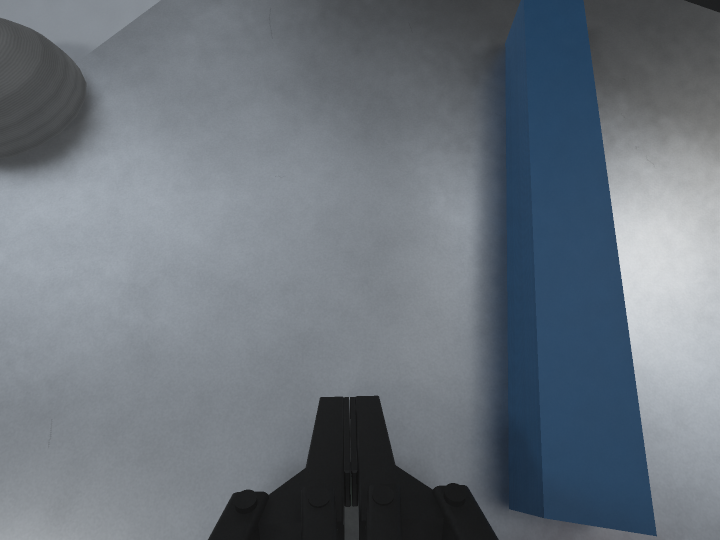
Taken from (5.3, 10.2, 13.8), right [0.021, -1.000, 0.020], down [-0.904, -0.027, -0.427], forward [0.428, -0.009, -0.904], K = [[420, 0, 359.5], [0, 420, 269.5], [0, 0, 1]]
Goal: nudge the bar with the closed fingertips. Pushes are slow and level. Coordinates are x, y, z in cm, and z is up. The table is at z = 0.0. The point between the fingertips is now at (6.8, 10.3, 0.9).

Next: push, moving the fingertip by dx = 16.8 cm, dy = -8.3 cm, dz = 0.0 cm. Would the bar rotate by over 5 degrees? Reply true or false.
true

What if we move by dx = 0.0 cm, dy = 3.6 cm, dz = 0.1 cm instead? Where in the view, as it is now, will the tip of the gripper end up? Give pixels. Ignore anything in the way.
(225, 408)

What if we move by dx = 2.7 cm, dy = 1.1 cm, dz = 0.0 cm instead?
(317, 321)
